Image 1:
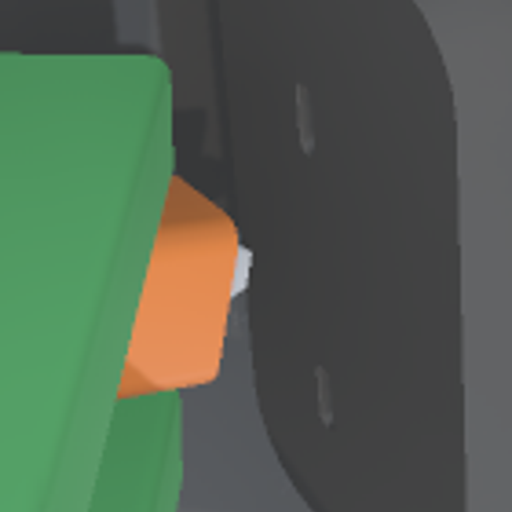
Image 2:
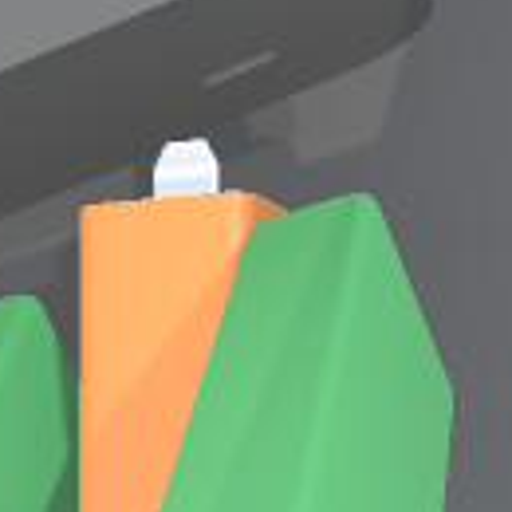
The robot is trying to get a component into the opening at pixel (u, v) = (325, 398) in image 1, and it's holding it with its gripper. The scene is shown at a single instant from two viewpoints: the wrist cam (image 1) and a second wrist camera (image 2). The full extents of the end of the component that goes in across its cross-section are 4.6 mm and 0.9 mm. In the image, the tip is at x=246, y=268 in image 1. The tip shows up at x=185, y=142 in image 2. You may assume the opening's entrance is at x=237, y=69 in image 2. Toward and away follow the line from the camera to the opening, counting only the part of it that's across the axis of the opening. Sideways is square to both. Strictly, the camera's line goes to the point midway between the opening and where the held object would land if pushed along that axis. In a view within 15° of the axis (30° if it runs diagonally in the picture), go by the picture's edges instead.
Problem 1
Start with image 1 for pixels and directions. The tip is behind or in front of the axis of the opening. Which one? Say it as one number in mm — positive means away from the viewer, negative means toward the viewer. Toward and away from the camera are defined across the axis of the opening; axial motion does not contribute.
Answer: 1.3
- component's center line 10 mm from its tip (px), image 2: x=186, y=290

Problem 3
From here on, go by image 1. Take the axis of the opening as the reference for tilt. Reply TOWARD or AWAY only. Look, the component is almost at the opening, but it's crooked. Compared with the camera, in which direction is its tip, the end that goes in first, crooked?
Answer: AWAY

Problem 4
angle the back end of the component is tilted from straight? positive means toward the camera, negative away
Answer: +13°
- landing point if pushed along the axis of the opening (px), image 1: x=254, y=265
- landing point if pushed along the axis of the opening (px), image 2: x=183, y=134
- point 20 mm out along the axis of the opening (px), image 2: x=347, y=361
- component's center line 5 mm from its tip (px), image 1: x=184, y=278

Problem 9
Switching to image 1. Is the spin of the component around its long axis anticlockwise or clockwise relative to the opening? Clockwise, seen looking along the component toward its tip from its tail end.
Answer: anticlockwise

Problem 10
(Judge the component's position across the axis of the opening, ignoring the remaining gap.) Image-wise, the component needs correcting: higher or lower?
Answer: Lower
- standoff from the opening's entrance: 0.6 mm

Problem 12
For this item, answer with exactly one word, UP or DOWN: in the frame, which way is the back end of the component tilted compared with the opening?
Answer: UP

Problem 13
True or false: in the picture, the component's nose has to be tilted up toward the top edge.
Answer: True
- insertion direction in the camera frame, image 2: [-0.38, -0.87, 0.30]

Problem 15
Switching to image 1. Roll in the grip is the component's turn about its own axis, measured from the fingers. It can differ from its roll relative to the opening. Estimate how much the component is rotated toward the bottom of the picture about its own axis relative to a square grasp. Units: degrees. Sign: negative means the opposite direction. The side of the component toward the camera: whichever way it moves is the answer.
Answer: 0

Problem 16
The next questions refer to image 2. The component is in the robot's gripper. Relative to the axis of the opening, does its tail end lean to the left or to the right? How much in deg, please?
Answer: 19 degrees left

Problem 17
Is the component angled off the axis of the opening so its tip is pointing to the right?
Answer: yes
